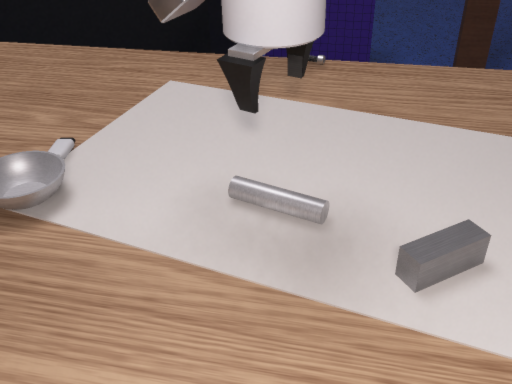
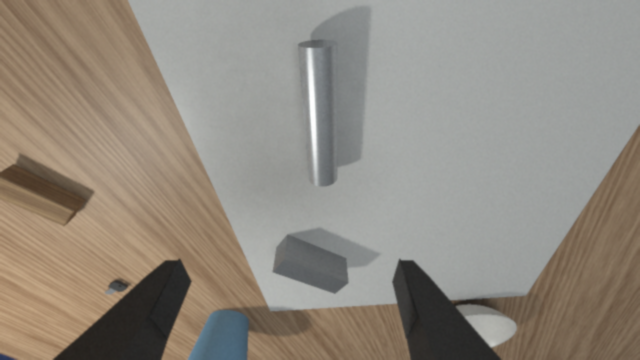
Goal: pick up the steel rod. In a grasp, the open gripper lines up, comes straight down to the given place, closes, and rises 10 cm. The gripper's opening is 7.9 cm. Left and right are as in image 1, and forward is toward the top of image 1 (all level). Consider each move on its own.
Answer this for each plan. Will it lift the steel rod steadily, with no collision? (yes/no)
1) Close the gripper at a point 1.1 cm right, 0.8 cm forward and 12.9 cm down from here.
yes
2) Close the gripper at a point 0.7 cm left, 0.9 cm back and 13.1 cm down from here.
yes
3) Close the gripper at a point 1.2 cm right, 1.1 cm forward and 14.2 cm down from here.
no
